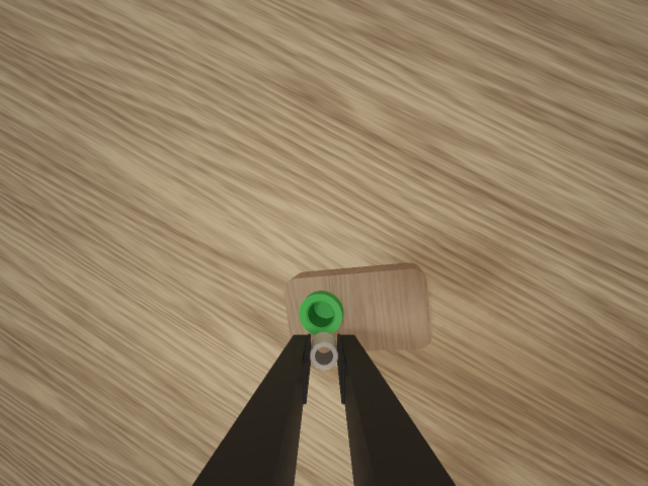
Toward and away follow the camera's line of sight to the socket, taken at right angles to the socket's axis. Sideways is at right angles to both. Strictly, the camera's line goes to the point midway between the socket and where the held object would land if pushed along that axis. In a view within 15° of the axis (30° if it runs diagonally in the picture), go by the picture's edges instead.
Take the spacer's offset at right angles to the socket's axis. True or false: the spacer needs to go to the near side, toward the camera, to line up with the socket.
True
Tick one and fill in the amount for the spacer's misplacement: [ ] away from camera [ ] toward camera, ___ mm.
Away from camera, 11.4 mm
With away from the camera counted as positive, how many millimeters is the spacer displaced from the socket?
11.4 mm
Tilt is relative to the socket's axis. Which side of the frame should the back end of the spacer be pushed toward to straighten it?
Left
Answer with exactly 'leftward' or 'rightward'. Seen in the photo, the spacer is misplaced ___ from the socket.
rightward
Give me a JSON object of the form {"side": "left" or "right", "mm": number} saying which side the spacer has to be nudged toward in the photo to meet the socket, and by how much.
{"side": "left", "mm": 8.5}
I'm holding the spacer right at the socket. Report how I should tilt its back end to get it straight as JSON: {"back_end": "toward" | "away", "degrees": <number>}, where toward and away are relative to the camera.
{"back_end": "away", "degrees": 11.2}
